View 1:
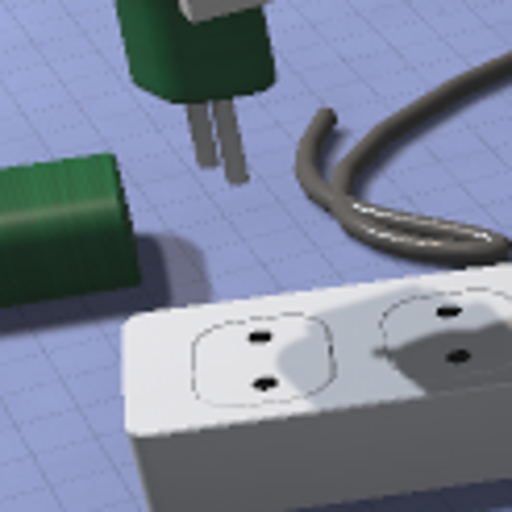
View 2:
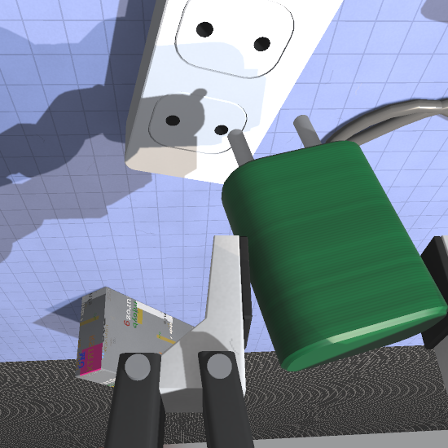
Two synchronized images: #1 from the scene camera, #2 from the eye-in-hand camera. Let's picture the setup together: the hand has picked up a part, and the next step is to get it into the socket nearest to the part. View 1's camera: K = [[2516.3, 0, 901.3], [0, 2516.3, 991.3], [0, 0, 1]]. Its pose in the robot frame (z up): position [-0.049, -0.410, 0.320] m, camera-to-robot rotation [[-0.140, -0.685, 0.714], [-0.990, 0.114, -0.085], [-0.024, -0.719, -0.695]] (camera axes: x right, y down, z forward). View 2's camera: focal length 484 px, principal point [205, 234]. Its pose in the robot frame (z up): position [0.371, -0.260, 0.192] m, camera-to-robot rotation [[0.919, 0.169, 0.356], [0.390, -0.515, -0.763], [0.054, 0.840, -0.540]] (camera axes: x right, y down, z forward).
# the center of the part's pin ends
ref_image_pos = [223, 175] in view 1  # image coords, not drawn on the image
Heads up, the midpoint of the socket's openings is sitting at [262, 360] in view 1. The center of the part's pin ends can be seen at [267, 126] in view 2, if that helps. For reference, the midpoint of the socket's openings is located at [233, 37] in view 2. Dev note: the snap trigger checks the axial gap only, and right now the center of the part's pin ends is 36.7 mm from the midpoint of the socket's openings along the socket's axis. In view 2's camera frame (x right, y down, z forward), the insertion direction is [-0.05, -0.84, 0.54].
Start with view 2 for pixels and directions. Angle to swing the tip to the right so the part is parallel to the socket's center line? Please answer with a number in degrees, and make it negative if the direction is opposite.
12
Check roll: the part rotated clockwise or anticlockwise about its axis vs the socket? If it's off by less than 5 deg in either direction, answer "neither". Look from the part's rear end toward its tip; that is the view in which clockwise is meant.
anticlockwise
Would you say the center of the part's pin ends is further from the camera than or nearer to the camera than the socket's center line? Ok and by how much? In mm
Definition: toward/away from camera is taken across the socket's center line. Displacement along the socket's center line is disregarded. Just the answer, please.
further, 3 mm
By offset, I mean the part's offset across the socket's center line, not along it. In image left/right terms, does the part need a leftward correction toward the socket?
Yes
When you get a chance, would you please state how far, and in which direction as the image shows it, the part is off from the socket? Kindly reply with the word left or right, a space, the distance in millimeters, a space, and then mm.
right 6 mm
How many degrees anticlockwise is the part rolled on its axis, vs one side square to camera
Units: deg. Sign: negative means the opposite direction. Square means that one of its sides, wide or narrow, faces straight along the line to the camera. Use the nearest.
-23
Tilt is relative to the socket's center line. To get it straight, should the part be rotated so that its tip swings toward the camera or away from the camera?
Away from the camera
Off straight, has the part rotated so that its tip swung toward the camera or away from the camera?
Toward the camera
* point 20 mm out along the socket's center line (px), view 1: [242, 269]
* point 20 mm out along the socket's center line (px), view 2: [239, 80]
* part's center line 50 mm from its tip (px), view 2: [341, 290]
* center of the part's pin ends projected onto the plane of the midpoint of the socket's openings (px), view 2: [253, 42]
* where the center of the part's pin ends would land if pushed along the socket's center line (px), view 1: [261, 344]
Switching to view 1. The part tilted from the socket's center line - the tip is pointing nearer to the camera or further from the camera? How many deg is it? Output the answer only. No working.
nearer, 14 deg
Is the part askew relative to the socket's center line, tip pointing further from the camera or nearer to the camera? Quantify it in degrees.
nearer, 14 deg
